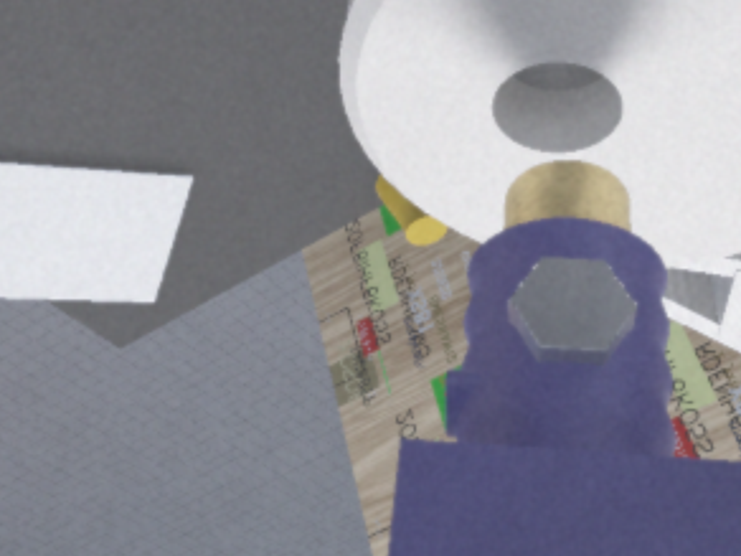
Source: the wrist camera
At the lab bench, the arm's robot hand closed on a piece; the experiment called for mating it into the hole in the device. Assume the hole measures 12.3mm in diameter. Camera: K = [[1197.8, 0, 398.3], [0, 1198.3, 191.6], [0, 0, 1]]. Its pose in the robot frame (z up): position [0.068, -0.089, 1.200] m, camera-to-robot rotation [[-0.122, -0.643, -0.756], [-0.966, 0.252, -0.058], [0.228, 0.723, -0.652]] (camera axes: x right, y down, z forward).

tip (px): [567, 198]
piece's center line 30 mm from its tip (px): [563, 525]
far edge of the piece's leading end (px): [566, 234]
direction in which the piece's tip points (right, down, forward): [0.10, -0.77, 0.64]
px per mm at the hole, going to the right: 10.8
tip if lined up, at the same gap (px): [554, 207]
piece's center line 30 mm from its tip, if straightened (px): [563, 525]
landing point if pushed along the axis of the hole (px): [568, 100]

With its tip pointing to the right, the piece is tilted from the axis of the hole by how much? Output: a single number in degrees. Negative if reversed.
0

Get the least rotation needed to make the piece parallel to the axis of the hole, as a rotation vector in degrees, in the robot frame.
[0, 0, 0]

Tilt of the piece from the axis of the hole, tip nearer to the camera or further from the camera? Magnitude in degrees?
0°

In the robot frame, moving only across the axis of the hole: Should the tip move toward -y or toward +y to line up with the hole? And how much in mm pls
+y, 1.0 mm

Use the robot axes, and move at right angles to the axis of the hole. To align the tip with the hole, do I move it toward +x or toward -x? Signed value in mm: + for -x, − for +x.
1.2

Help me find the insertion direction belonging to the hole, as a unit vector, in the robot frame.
[0.00, -0.32, -0.95]

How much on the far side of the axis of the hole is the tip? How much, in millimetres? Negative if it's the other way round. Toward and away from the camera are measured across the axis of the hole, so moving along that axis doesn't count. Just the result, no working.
-1.2
